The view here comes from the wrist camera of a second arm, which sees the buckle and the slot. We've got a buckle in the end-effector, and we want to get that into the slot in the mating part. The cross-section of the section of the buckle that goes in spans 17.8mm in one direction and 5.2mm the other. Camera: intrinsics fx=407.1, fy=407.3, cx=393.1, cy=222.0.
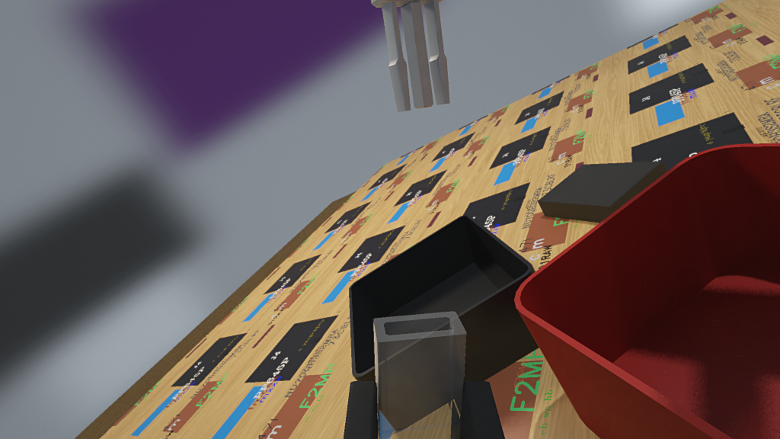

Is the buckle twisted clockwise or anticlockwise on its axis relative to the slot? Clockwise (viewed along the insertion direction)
anticlockwise

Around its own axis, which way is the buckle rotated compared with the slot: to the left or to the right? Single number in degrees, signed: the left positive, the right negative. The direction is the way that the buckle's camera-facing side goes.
-22.2

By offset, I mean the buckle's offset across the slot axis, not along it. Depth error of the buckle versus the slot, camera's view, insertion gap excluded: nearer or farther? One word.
farther

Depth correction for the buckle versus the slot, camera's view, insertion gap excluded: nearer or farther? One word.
nearer

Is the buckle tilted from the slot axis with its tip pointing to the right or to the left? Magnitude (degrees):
8.4 degrees right

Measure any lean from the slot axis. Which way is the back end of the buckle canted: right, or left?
It's canted left.

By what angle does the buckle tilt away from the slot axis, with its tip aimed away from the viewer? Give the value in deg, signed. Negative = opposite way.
-2.5

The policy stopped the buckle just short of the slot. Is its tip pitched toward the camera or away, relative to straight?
Its tip is pitched toward the camera.

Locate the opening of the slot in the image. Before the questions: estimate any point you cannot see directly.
(418, 325)

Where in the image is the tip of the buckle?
(424, 107)

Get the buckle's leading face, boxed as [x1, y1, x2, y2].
[397, 103, 450, 112]

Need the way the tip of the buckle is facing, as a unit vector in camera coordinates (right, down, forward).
[0.16, 0.95, 0.28]

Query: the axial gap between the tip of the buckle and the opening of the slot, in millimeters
55.8

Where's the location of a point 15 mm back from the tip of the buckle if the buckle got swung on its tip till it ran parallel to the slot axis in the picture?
(424, 53)

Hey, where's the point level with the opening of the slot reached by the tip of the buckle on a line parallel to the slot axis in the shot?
(422, 274)
